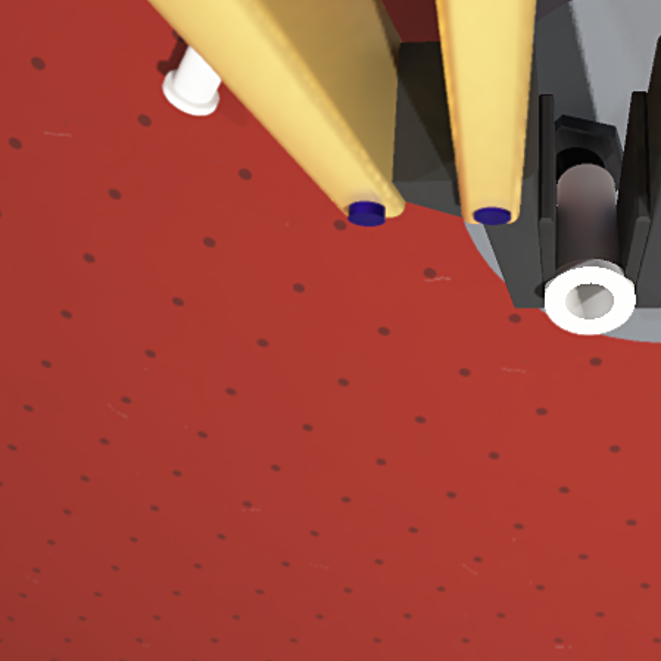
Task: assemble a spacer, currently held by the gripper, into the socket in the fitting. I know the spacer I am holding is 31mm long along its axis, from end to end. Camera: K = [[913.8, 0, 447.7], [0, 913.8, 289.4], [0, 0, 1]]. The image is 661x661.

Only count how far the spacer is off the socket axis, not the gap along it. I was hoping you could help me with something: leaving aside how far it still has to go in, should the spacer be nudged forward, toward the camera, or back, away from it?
back

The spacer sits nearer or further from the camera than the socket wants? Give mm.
Nearer, 3.6 mm.

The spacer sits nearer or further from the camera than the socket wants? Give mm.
Nearer, 3.6 mm.

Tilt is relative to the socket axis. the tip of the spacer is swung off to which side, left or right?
left

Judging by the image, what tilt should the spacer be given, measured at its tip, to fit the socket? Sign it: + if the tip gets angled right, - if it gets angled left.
3°

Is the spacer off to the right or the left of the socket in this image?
The right

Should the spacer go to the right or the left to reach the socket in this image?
The left

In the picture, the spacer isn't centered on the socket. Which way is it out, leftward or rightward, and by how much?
Rightward, 1.9 mm
